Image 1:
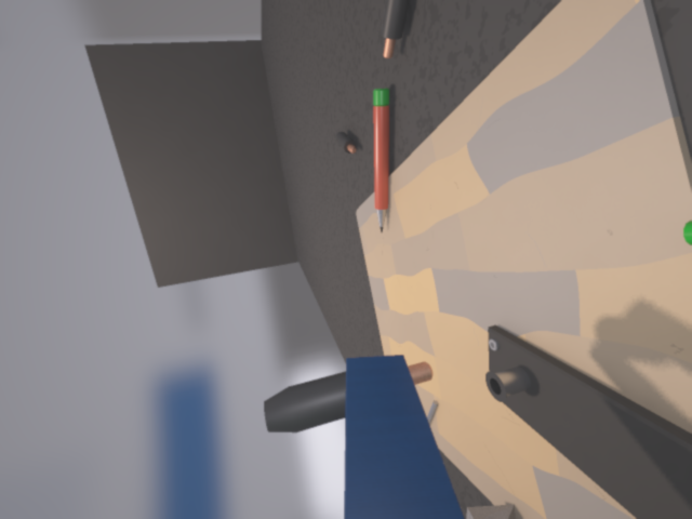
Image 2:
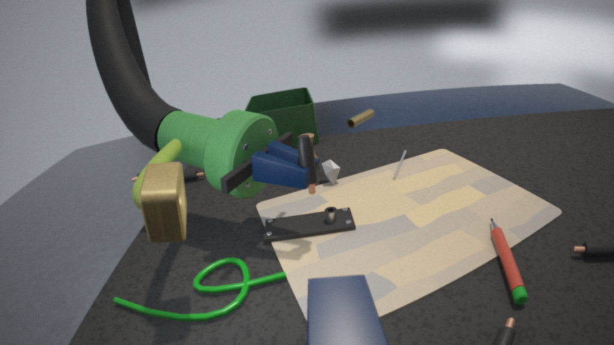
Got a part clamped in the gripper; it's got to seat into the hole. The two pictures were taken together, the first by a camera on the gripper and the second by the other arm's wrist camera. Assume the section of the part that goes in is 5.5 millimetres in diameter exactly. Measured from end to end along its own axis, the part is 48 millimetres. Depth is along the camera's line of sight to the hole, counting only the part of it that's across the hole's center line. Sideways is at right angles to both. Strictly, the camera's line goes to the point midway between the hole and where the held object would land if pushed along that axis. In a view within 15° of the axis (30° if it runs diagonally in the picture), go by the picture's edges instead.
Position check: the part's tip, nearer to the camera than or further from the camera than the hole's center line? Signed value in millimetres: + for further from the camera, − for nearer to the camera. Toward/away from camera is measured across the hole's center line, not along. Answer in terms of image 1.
-26.3

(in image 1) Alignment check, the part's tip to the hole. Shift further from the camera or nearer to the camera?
Further

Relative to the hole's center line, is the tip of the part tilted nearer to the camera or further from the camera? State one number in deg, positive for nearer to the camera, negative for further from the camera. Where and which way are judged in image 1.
0
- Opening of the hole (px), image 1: (495, 386)
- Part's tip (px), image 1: (429, 370)
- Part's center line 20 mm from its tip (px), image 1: (366, 388)
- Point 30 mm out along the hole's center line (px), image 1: (423, 408)
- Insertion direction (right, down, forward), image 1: [0.96, -0.18, 0.21]
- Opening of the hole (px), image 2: (330, 209)
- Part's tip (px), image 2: (312, 193)
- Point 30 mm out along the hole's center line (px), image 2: (326, 180)
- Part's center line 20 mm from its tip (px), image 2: (308, 170)
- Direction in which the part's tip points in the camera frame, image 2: [0.14, 0.89, 0.43]
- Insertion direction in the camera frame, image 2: [0.14, 0.89, 0.43]
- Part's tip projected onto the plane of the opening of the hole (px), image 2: (317, 227)
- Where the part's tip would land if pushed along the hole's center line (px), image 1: (523, 343)
